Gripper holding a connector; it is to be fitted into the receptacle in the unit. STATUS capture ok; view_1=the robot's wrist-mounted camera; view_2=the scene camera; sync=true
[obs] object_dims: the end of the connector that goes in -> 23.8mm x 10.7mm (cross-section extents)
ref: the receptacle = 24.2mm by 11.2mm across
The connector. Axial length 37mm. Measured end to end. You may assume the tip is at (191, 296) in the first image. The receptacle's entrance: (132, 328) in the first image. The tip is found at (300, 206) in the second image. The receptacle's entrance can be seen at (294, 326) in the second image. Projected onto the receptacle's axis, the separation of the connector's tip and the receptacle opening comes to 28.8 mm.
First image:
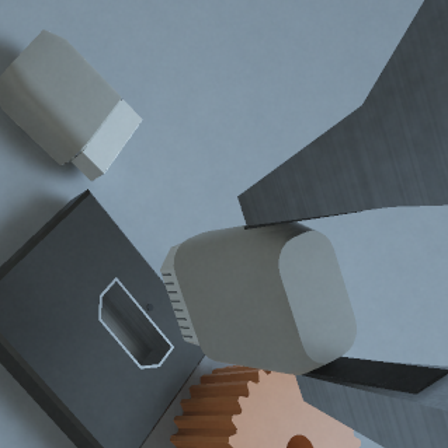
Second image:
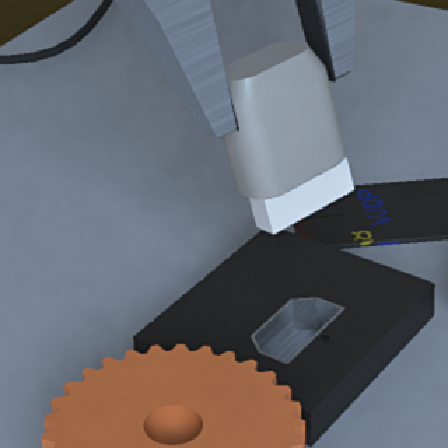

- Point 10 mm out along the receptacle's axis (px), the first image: (156, 322)
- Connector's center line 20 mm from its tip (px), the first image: (250, 296)
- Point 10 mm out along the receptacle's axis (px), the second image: (293, 289)
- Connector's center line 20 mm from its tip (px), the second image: (280, 127)
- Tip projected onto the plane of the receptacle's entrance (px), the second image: (301, 312)
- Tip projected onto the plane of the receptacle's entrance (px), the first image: (117, 316)
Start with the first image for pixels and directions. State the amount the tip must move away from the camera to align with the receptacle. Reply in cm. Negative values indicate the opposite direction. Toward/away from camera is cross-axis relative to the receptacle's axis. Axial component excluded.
0.4
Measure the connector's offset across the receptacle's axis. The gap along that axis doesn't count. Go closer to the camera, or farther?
Farther.
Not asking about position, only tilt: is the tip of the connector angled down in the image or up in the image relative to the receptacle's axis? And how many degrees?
9° up
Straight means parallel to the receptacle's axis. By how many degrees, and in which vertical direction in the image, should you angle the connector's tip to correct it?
9° down
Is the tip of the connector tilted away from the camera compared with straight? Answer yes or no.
yes
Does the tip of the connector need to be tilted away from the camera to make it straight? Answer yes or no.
no
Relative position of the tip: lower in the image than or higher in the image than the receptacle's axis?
Higher
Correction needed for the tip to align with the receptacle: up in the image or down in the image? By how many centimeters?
0.4 cm down
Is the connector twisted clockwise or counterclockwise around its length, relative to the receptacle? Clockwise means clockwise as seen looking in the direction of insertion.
Clockwise
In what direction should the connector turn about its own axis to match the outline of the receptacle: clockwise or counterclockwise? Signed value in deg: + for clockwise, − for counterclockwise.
-20
